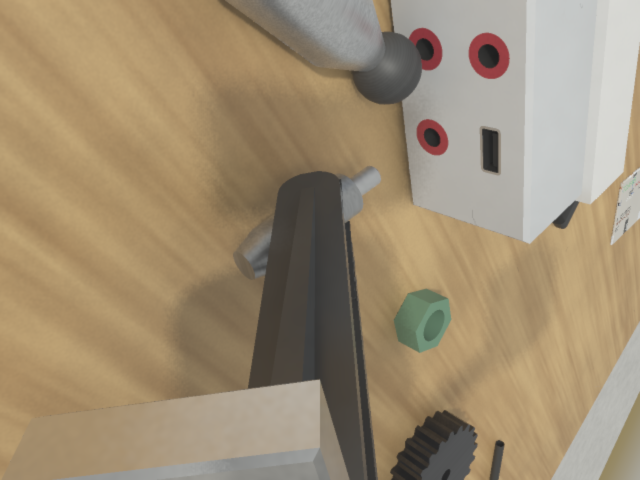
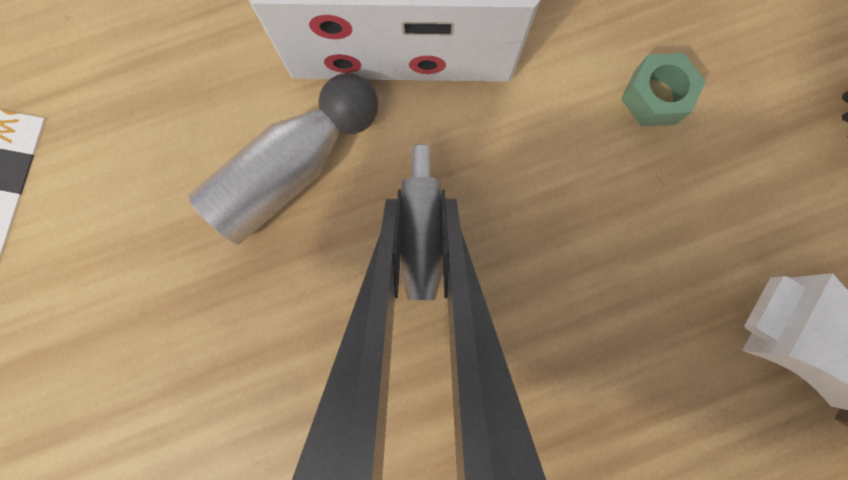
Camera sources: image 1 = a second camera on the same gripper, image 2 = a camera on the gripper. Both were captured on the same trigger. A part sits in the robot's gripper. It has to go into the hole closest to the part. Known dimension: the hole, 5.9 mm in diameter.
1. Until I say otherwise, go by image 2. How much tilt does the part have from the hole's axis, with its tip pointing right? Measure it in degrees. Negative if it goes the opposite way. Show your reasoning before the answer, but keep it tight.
Tip at [421, 145]
30 mm back along its center line: [421, 248]
If it were straight, that would be at [419, 248]
The difference has a component of 1.8 px right
At about 3.57 px/mm, that's 1.8 / 3.57 = 0.5 mm
Its rear end leans asin(0.5 / 30) = 1° that way, so its tip points left
Answer: -1
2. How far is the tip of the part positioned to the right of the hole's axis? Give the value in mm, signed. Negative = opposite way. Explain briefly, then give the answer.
Tip at [421, 145], hole at [427, 65]
Gap along the axis ≈ 25.3 mm
Pushed straight in, it lands at [422, 63]
Its miss has a component of 4.7 px left
Scale that way ≈ 3.36 px/mm
Offset = 4.7 / 3.36 = 1.4 mm
Answer: -1.4
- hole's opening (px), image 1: [432, 137]
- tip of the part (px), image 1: [374, 173]
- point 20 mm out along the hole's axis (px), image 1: [386, 168]
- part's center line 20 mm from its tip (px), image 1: [320, 211]
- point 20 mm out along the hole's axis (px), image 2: [426, 129]
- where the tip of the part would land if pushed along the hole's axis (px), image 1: [433, 133]
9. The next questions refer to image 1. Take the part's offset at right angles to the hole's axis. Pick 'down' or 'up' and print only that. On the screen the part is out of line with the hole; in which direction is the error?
up
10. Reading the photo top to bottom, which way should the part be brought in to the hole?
Toward the bottom
